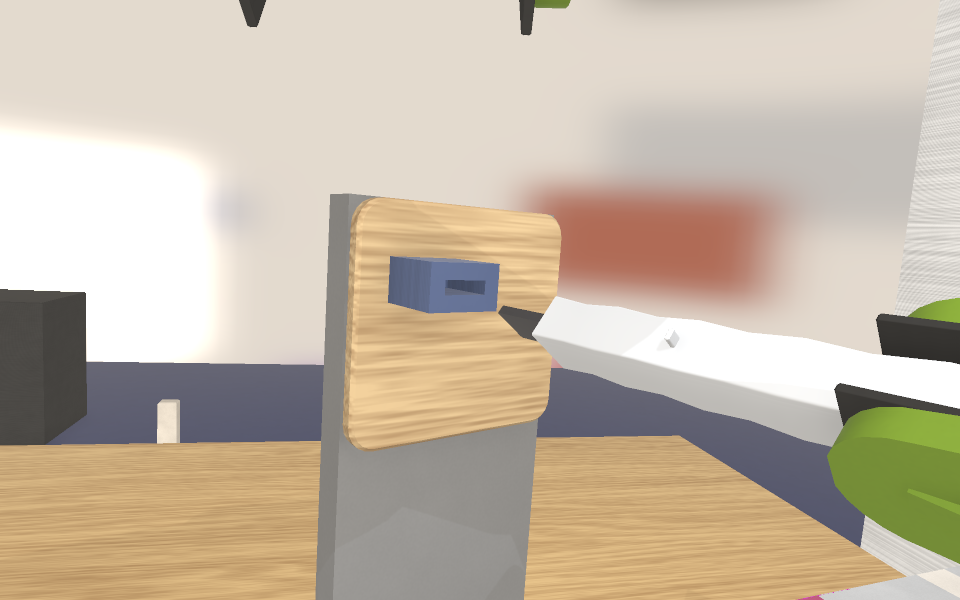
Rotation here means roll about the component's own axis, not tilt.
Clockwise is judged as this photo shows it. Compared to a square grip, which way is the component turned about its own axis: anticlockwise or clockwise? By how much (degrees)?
Anticlockwise, 13°
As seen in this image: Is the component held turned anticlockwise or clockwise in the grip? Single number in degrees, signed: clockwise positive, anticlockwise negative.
-13
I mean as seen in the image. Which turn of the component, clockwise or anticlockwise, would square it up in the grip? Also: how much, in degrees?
Clockwise, 13°
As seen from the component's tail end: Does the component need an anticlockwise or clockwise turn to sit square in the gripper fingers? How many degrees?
Clockwise, 13°
